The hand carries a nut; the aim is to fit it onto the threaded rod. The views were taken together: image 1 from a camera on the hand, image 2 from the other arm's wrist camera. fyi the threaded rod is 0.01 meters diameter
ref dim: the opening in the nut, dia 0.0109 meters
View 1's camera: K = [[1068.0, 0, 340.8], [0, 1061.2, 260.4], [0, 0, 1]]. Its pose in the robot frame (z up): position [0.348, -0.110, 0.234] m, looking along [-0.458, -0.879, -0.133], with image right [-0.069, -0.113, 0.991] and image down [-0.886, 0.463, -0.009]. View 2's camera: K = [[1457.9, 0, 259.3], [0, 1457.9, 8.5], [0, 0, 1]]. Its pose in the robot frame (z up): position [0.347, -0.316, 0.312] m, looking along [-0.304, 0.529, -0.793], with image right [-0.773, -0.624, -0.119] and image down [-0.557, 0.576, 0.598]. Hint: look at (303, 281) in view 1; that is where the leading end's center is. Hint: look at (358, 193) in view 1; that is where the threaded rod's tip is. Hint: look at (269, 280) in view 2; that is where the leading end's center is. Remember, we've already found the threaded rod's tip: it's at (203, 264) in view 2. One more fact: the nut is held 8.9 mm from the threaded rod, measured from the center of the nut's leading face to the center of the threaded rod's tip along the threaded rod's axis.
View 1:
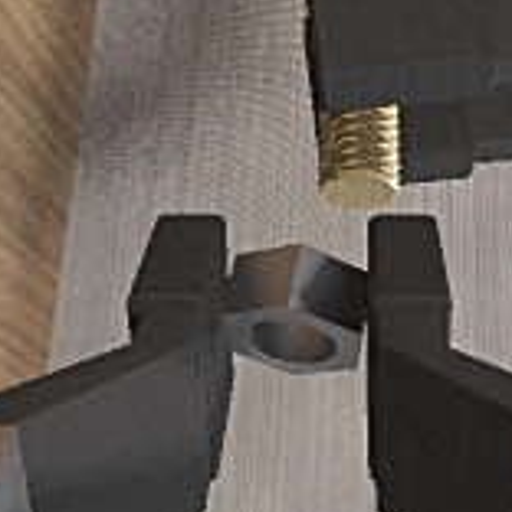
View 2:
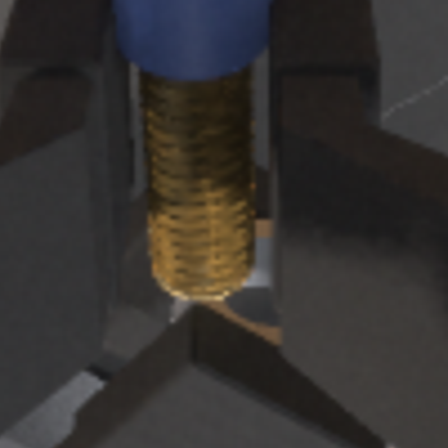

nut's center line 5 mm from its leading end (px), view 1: (296, 316)
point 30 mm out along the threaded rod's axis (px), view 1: (359, 439)
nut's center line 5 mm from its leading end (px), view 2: (263, 309)
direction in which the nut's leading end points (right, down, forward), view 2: [0.13, -0.72, -0.68]
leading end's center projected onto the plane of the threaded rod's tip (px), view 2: (269, 215)
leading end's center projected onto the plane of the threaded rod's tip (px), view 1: (304, 215)
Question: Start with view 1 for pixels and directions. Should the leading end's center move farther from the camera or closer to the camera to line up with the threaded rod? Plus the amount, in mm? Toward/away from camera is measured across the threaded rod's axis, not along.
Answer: 6.3 mm closer
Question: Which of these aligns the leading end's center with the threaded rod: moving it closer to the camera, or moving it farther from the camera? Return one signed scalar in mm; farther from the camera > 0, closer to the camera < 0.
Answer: -6.3
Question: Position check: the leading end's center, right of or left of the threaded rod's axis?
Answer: left
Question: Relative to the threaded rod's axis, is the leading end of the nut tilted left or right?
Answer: right
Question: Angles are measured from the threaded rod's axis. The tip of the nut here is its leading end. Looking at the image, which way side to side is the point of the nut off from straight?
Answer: Right
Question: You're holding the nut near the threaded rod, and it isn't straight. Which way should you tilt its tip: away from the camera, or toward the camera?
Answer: toward
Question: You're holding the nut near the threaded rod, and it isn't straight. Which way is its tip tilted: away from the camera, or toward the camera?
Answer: away
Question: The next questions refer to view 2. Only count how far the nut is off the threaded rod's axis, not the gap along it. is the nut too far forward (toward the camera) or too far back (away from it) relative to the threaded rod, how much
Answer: too far back, 6.5 mm
